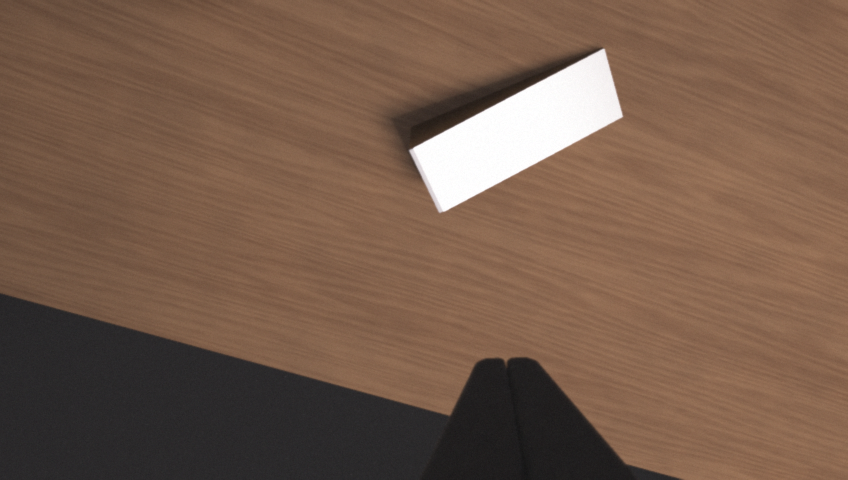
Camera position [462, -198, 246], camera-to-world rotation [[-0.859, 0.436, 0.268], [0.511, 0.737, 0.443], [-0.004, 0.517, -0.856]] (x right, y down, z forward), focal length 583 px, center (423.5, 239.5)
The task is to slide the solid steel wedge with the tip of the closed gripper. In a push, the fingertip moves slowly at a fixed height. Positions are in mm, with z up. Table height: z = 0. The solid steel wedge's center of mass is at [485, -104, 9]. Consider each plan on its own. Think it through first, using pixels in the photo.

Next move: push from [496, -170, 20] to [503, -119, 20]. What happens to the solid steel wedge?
Center of mass: [492, 138]
Path: [386, 19] to [440, 139]
Looking along the push, its line passes 19 mm right of the center of mass.
Pushing on the right turns it counterclockwise.
Answer: It slides, and turns counterclockwise by about 5° (seen from above).

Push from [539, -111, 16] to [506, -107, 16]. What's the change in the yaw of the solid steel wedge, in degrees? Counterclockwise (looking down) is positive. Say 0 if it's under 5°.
Center of mass: [492, 138]
Path: [378, 191] to [447, 163]
The line of the push goes through the center of mass.
That leaves almost no lever to turn it.
Answer: 0

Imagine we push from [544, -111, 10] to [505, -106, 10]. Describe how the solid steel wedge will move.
Center of mass: [492, 138]
Path: [369, 188] to [449, 156]
The line of the push goes through the center of mass.
That leaves almost no lever to turn it.
Answer: It slides along with almost no turn.

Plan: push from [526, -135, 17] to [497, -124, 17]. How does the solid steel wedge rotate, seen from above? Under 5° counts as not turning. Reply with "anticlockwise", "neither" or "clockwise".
Center of mass: [492, 138]
Path: [373, 132] to [445, 119]
Looking along the push, its line passes 15 mm left of the center of mass.
The fingertip meets that side 77° from head-on, so it slides along it, and the force ends up near the center of mass.
Answer: neither

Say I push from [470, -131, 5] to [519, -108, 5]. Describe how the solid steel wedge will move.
Center of mass: [492, 138]
Path: [495, 63] to [419, 164]
Looking along the push, its line passes 18 mm right of the center of mass.
Pushing on the right turns it counterclockwise.
Answer: It slides, and turns counterclockwise by about 20° (seen from above).

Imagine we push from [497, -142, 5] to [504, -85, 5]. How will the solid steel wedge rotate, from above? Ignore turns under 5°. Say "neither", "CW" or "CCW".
Center of mass: [492, 138]
Path: [423, 73] to [473, 189]
Looking along the push, its line passes 17 mm right of the center of mass.
Pushing on the right turns it counterclockwise.
Answer: CCW

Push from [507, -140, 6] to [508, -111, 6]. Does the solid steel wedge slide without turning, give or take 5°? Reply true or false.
Center of mass: [492, 138]
Path: [405, 90] to [438, 148]
Looking along the push, its line passes 23 mm right of the center of mass.
Pushing on the right turns it counterclockwise.
Answer: false
